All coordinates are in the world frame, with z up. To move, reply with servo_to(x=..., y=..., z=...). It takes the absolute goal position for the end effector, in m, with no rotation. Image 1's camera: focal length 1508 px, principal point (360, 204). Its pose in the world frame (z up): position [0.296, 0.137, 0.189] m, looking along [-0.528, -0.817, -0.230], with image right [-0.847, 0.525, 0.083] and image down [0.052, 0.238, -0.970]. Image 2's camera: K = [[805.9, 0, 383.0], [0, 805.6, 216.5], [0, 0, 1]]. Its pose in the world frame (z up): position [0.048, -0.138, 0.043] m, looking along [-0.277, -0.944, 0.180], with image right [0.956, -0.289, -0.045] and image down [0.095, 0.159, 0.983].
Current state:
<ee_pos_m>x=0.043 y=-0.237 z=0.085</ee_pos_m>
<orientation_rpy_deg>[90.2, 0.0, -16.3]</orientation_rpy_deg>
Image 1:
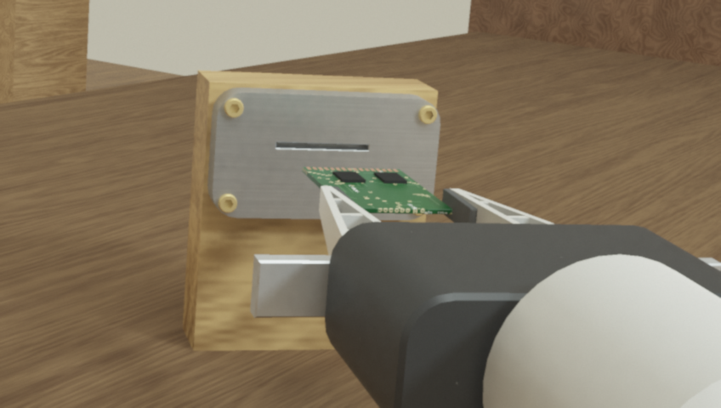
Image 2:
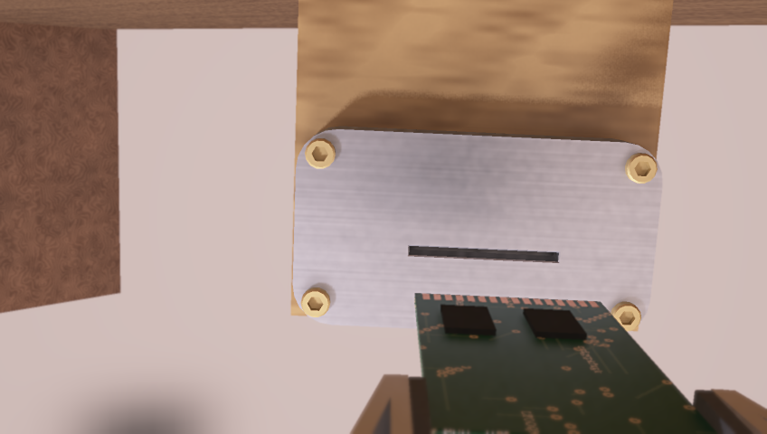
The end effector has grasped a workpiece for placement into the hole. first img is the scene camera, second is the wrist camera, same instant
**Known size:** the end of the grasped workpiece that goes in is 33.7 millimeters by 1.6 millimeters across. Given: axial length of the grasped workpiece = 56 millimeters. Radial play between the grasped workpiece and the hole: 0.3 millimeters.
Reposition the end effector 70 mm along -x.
servo_to(x=-0.027, y=-0.237, z=0.085)

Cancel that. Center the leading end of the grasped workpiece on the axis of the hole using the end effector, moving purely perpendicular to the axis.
servo_to(x=0.043, y=-0.237, z=0.085)
